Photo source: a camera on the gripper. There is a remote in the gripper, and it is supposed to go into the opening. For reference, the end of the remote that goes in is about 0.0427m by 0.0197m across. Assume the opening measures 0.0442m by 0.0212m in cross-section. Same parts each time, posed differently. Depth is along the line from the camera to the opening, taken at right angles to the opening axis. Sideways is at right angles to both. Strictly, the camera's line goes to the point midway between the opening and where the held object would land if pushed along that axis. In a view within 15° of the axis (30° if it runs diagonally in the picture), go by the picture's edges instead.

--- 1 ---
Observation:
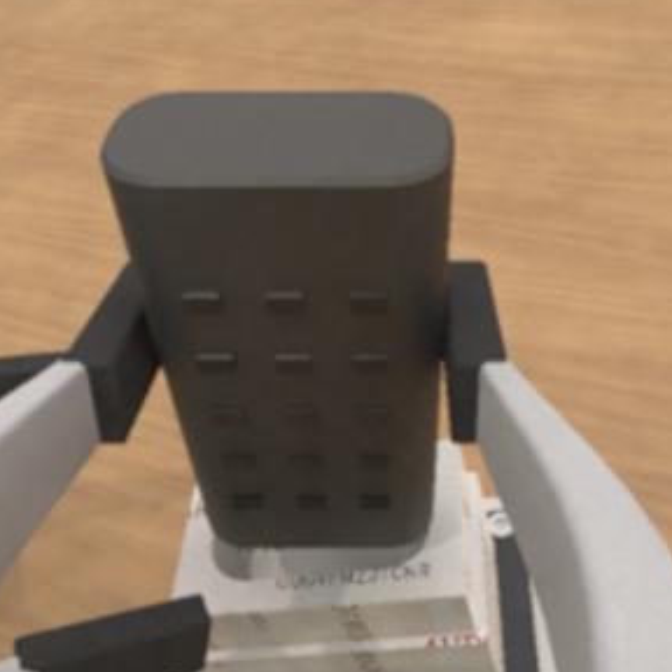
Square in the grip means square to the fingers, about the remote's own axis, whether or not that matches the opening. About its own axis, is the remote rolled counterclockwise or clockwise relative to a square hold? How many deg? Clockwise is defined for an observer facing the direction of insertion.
0°

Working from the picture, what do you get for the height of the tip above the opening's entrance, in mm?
7.2

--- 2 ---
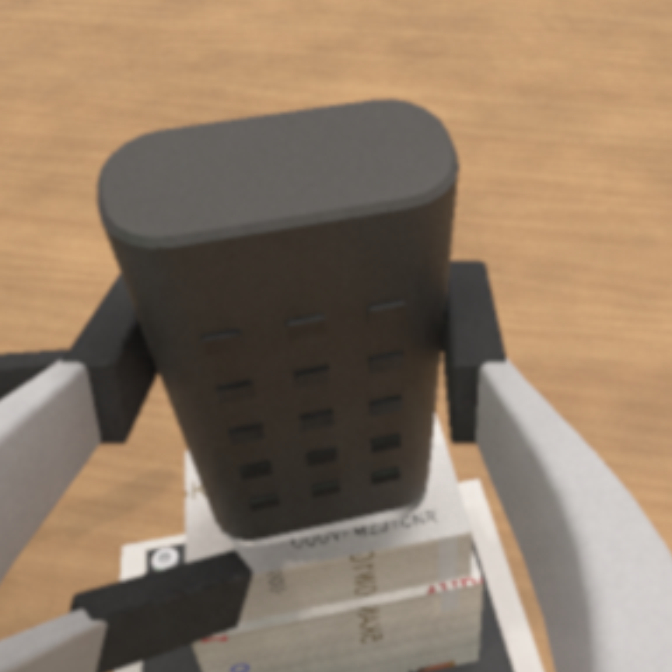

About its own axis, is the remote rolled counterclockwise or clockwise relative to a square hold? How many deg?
13° counterclockwise

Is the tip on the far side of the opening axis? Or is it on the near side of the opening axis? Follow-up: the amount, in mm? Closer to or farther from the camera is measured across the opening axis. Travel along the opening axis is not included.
5.4 mm to the near side

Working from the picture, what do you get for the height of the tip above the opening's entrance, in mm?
10.5

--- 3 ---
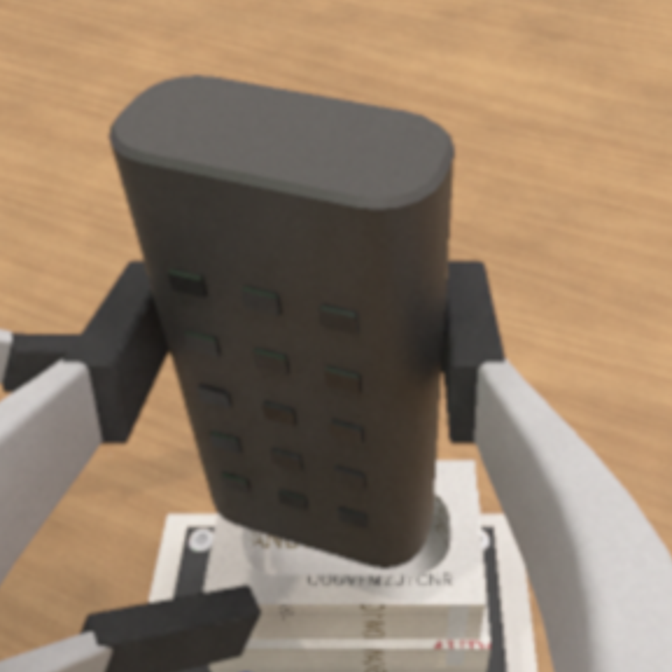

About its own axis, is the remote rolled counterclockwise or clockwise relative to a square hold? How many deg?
18° clockwise

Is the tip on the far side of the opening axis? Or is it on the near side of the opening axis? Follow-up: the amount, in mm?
5.2 mm to the near side

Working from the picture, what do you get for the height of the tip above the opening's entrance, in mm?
19.8

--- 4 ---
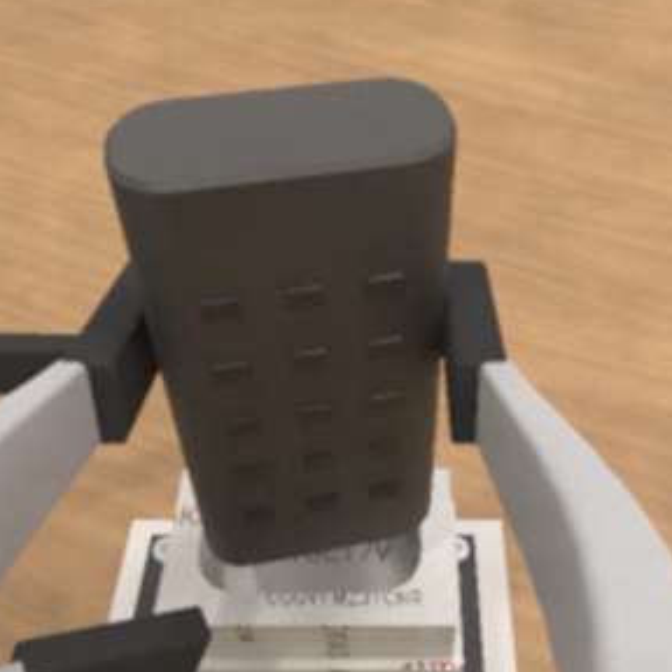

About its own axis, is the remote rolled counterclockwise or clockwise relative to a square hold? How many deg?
13° counterclockwise

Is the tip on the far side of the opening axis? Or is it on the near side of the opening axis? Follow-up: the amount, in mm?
0.5 mm to the far side

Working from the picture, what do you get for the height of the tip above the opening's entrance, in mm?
11.5

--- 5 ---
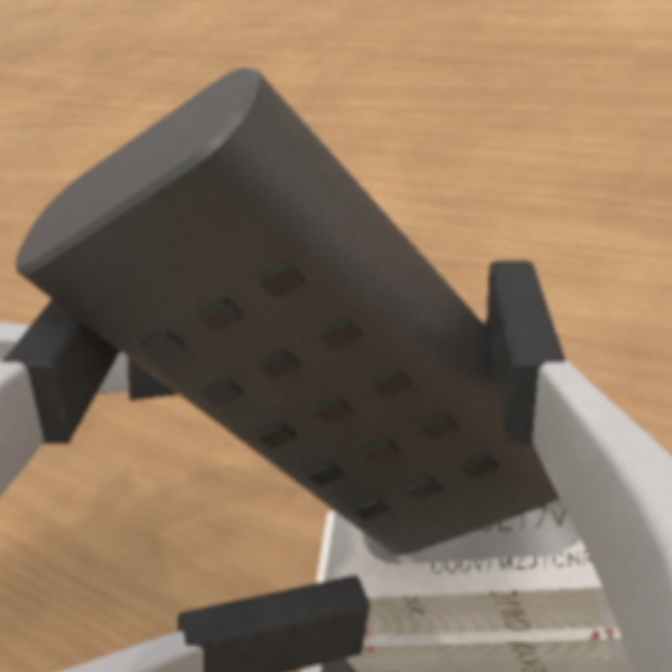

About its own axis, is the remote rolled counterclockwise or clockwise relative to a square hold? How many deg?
1° clockwise

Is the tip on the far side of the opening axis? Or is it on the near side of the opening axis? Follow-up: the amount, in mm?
1.0 mm to the near side

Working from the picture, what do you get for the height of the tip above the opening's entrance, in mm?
7.9

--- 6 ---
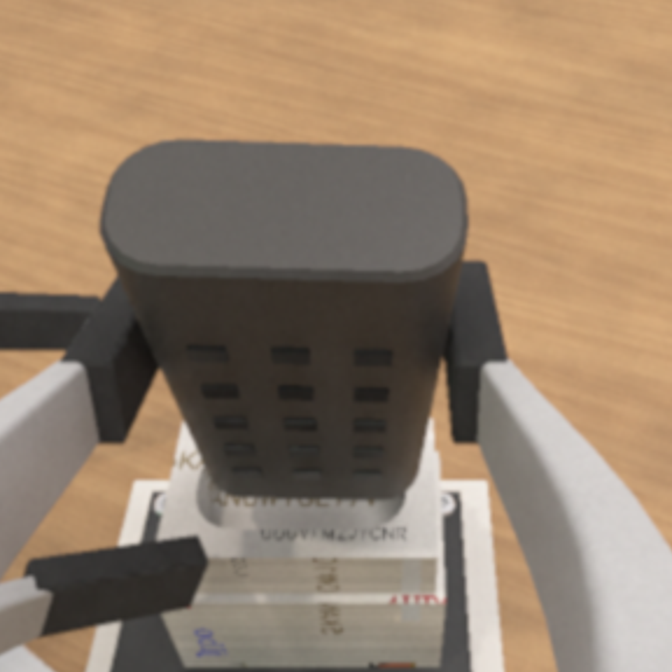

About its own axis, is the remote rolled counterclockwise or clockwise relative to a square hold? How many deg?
0°

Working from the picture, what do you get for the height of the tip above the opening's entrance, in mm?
11.4

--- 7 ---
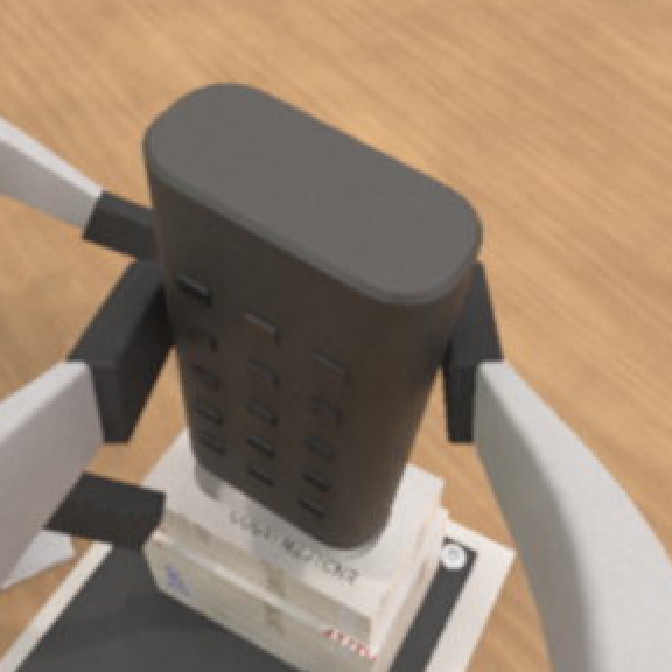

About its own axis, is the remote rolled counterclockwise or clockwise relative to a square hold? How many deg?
30° clockwise

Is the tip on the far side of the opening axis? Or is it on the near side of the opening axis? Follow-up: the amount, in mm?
3.5 mm to the near side

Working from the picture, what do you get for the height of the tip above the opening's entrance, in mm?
13.7

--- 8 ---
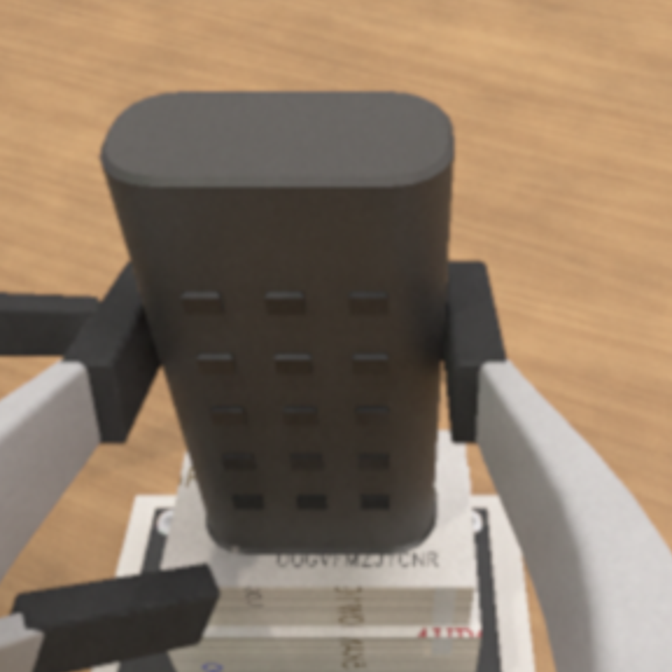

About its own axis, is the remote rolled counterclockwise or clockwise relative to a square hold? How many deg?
0°

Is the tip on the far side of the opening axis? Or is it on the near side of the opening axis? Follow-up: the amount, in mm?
0.0 mm

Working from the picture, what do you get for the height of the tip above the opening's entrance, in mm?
0.2
